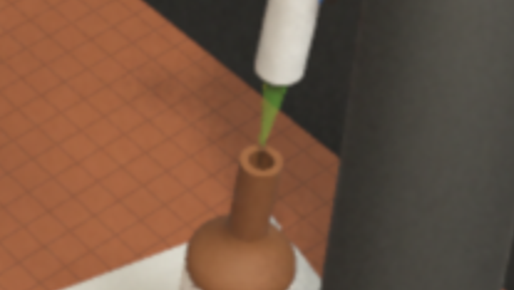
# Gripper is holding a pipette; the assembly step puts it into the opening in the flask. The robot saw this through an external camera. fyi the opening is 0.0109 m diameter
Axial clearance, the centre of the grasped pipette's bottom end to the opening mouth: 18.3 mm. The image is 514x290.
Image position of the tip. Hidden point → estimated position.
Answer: (262, 143)
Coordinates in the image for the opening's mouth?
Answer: (261, 160)
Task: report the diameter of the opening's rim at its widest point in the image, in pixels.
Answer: 27 px
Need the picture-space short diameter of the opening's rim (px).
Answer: 20 px
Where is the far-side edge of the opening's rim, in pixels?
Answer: (263, 150)
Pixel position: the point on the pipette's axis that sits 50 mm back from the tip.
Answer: (282, 52)
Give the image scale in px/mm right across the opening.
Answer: 2.5
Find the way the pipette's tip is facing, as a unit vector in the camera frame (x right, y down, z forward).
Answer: [0.00, 0.63, 0.77]
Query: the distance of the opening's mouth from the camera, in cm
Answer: 69.6 cm
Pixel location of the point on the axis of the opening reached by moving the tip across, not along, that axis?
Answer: (267, 129)
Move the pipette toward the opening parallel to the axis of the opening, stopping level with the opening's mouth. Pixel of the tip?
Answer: (255, 174)
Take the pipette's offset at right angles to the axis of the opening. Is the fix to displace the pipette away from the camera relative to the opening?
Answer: Yes
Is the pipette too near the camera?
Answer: Yes
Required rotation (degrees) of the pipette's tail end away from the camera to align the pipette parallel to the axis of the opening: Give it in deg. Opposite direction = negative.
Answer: 0
